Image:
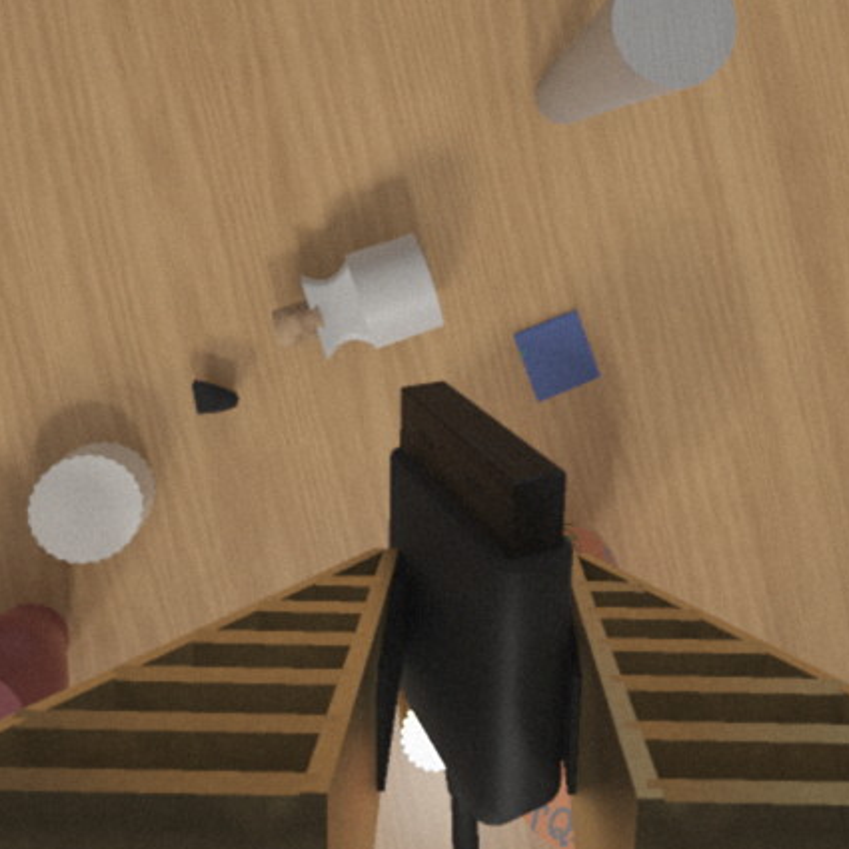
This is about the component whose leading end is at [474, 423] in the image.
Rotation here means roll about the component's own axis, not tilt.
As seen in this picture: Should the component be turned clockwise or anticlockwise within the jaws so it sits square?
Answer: Clockwise

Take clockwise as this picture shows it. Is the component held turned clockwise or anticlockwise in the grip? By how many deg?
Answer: Anticlockwise, 28°

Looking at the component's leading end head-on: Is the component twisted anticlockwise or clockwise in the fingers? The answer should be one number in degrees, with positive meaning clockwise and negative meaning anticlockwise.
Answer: -28
